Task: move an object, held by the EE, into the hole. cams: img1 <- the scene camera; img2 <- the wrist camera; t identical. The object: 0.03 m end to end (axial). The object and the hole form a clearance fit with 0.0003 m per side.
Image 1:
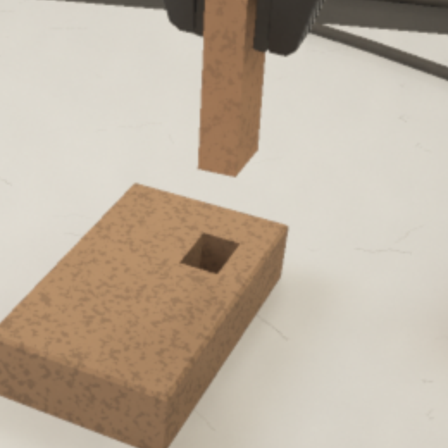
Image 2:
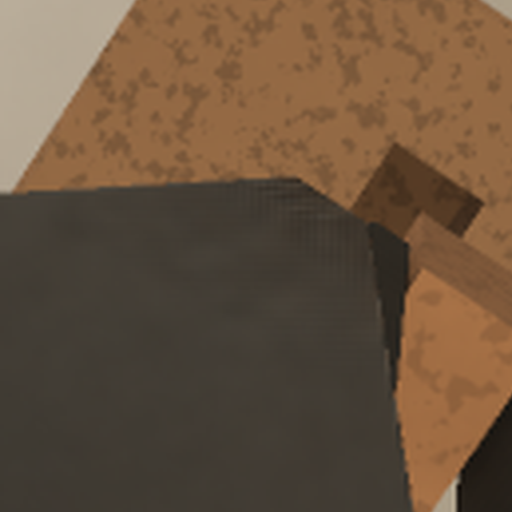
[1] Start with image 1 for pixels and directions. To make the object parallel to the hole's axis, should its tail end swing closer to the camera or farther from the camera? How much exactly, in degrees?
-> 1° closer
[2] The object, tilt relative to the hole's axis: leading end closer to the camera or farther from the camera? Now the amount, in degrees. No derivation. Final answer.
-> 1° closer
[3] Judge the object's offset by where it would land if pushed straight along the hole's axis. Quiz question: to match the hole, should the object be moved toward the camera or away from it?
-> Away from it
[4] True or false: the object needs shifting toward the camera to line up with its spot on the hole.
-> False
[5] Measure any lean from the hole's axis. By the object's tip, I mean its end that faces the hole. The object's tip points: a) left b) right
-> b
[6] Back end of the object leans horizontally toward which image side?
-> Left
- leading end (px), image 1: (228, 159)
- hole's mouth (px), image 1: (210, 253)
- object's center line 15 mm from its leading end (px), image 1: (233, 76)
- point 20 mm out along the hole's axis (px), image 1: (221, 155)
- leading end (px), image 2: (417, 319)
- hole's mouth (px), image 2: (393, 242)
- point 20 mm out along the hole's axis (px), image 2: (404, 287)
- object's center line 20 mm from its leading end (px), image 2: (418, 371)
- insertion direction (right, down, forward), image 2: [-0.05, -0.19, 0.98]
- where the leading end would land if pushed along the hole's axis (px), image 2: (405, 270)
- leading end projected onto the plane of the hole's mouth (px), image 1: (216, 258)
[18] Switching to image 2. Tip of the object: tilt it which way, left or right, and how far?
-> 2° to the left
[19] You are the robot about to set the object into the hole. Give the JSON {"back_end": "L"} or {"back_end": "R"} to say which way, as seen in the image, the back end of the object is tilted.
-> {"back_end": "L"}
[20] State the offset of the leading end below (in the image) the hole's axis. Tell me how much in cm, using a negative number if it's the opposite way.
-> +0.2
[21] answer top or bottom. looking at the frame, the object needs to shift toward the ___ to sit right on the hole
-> top
